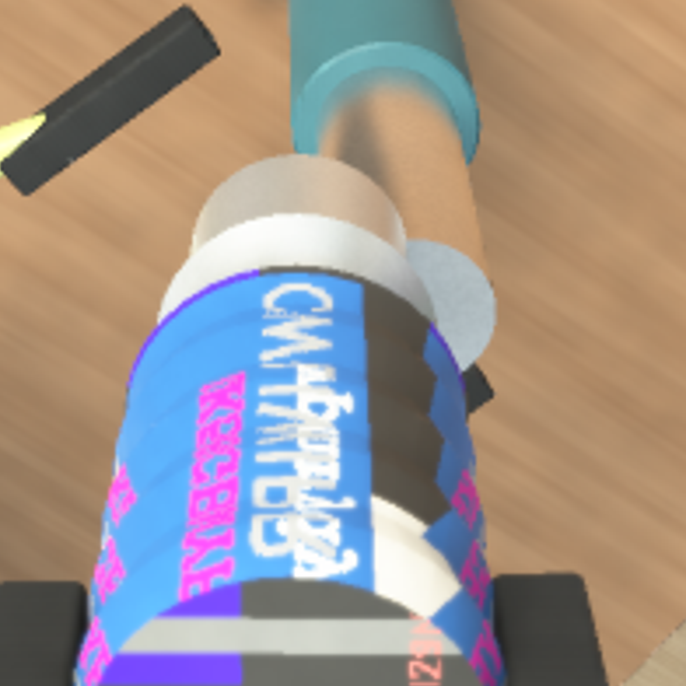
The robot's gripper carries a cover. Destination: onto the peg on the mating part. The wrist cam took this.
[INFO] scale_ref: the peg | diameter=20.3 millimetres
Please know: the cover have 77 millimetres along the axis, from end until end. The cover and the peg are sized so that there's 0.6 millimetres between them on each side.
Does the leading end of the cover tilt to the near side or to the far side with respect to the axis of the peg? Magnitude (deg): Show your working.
Leading end at [299, 250]
50 mm back along its center line: [294, 524]
If it were straight, that would be at [306, 540]
The difference has a component of 16.0 px to the near side
At about 9.43 px/mm, that's 16.0 / 9.43 = 1.7 mm
Its rear end leans asin(1.7 / 50) = 2° that way, so its leading end points to the far side
Answer: 2 degrees to the far side

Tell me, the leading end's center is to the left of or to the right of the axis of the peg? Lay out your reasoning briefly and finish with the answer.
Leading end at [299, 250], peg at [410, 315]
Gap along the axis ≈ 4.4 mm
Pushed straight on, it lands at [298, 231]
Its miss has a component of 104.3 px left
Scale that way ≈ 8.55 px/mm
Offset = 104.3 / 8.55 = 12.2 mm
Answer: Left

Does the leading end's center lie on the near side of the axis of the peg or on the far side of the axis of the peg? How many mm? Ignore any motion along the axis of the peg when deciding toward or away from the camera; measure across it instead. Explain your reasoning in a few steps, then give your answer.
Leading end at [299, 250], peg at [410, 315]
Gap along the axis ≈ 4.4 mm
Pushed straight on, it lands at [298, 231]
Its miss has a component of 92.1 px to the near side
Scale that way ≈ 7.48 px/mm
Offset = 92.1 / 7.48 = 12.3 mm
Answer: 12.3 mm to the near side
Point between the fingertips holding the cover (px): [289, 609]
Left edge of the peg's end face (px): [324, 321]
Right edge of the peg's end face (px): [495, 308]
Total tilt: 2 degrees
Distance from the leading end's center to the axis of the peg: 17.3 mm
